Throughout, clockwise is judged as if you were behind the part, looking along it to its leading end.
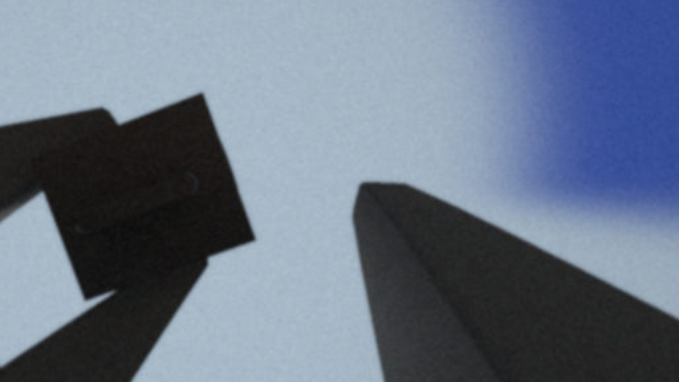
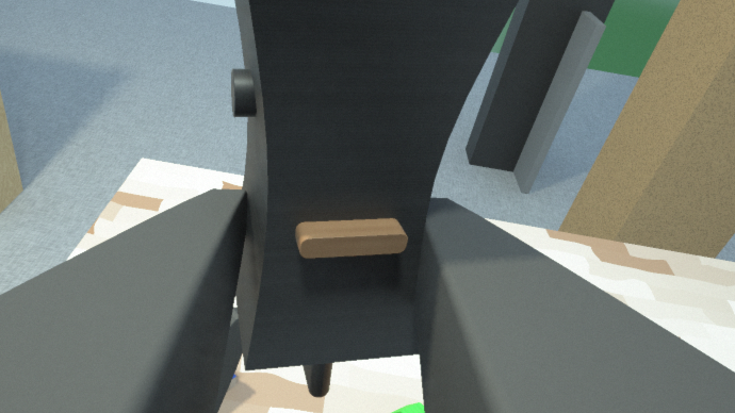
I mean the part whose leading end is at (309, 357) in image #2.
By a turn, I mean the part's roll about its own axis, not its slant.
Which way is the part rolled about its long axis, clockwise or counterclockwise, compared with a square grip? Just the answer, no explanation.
counterclockwise

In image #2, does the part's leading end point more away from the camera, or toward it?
away

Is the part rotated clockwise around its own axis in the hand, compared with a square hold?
no
